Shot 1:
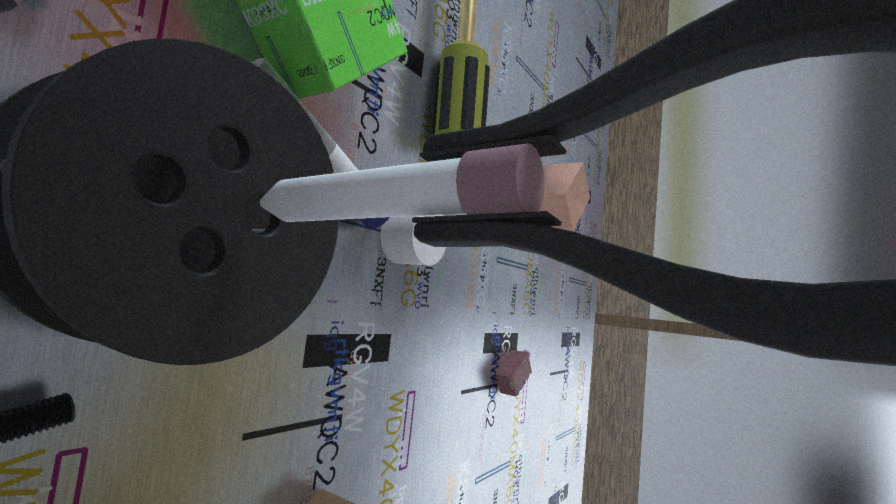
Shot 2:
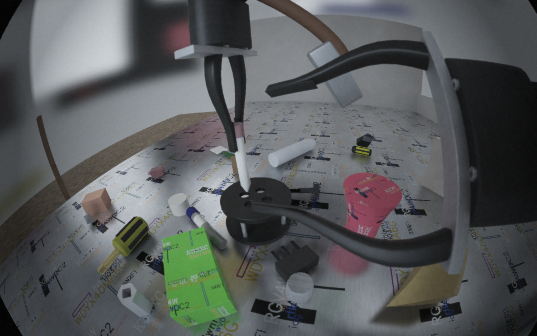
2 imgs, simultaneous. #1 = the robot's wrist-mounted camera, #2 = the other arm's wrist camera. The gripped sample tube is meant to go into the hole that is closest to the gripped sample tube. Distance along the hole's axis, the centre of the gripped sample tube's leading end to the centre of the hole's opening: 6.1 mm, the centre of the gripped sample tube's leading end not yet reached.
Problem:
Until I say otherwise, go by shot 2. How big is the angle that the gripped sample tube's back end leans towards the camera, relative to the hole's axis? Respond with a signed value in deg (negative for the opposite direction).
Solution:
1.3
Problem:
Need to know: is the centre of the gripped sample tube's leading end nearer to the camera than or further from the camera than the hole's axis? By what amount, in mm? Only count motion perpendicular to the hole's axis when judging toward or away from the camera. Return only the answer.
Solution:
4.1 mm nearer
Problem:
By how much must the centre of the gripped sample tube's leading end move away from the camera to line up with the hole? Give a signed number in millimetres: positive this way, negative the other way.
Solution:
4.1
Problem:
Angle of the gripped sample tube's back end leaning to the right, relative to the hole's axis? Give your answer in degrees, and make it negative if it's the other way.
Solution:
-1.8
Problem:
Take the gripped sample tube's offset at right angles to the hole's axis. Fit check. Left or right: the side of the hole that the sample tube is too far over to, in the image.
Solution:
Right
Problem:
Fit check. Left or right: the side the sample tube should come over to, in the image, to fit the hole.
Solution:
Left
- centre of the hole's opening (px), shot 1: (265, 214)
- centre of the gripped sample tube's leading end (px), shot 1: (264, 202)
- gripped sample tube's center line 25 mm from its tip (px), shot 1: (330, 197)
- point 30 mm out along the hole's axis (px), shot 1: (340, 213)
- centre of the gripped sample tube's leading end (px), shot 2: (247, 191)
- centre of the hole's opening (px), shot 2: (244, 194)
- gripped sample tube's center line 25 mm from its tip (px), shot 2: (243, 171)
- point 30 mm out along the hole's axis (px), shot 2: (241, 170)
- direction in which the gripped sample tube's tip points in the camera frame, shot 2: [0.07, 0.87, 0.49]
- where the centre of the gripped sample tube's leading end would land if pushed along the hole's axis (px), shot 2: (247, 195)
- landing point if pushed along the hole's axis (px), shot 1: (250, 203)
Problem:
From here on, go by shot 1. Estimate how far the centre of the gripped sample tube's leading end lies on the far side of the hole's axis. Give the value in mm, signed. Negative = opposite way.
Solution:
-4.2
